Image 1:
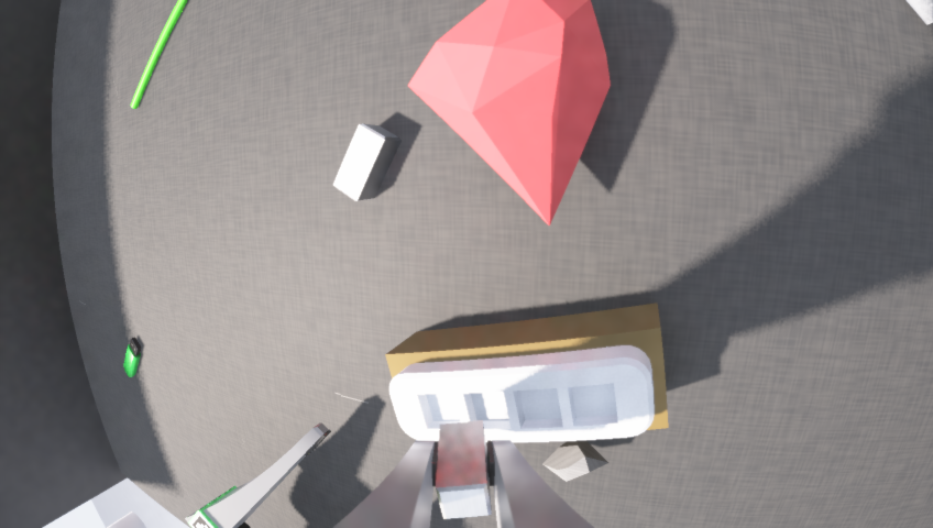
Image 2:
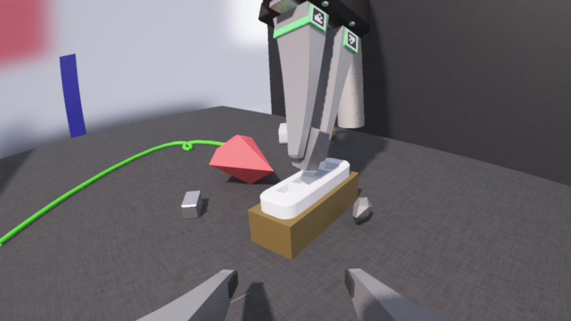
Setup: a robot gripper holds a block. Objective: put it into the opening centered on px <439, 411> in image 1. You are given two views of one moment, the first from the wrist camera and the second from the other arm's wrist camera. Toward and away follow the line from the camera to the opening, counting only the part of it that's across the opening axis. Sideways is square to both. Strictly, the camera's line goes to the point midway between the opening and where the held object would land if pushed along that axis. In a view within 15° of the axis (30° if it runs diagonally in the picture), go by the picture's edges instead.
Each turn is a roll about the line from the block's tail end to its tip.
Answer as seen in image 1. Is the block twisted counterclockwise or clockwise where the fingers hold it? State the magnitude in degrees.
7.1° counterclockwise
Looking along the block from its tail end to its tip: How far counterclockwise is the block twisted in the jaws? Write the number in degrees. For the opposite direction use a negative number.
7.1
